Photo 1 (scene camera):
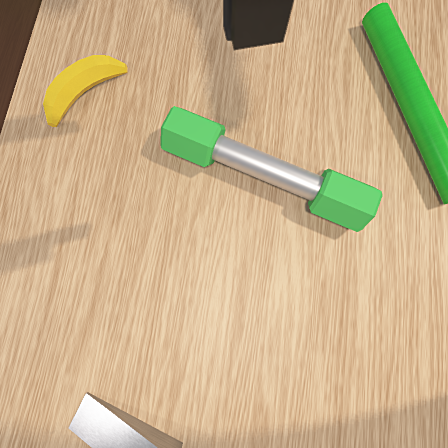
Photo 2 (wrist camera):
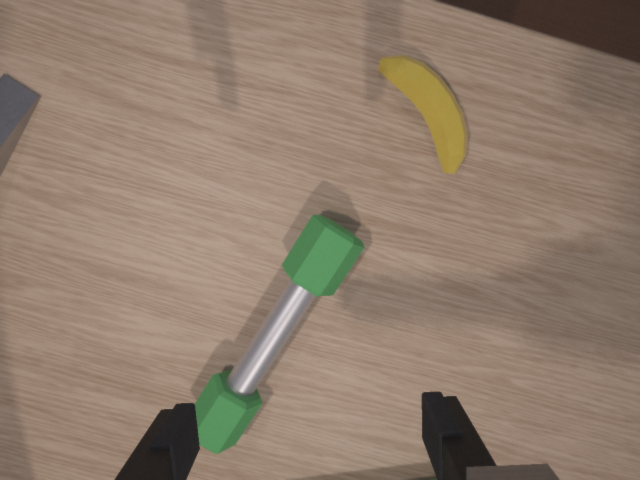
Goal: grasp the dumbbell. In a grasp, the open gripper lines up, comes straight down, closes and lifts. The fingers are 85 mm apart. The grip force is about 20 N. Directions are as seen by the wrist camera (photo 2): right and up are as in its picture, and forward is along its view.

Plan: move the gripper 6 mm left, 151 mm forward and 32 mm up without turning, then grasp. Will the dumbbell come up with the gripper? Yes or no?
No

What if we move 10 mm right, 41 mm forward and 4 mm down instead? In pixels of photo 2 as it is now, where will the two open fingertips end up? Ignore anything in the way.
(243, 397) and (421, 388)

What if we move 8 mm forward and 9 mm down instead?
(203, 441) and (416, 432)
